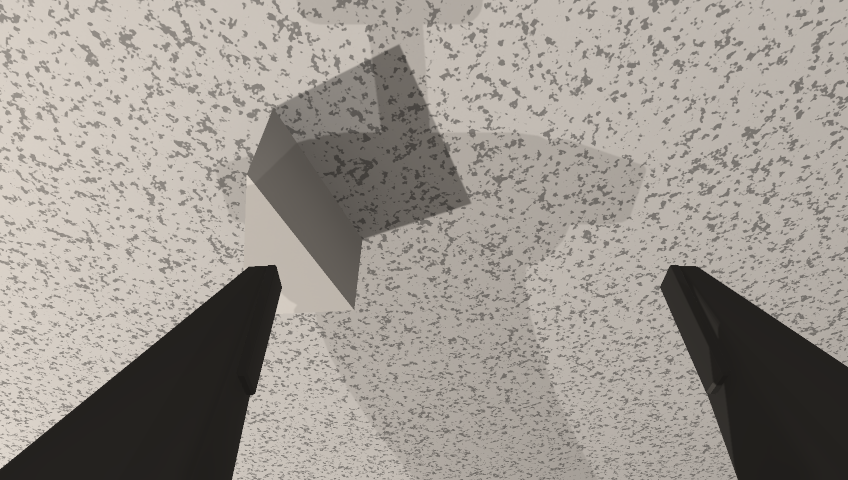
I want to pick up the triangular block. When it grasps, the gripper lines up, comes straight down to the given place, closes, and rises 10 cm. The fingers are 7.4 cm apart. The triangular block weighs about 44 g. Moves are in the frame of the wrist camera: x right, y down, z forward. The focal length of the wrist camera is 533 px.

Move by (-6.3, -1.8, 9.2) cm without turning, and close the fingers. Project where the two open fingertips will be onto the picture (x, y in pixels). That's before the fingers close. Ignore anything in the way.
(175, 209) and (378, 209)

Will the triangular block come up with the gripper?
Yes

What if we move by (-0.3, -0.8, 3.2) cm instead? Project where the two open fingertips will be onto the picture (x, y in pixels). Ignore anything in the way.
(304, 236) and (596, 236)

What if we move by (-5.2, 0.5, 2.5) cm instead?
(90, 290) and (400, 290)

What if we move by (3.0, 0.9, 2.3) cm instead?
(434, 309) and (749, 308)

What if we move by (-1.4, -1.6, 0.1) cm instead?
(209, 194) and (592, 194)

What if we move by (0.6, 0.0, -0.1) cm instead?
(308, 275) and (696, 275)

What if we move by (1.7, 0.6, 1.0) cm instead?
(371, 300) and (719, 299)

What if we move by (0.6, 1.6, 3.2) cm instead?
(339, 329) and (631, 328)
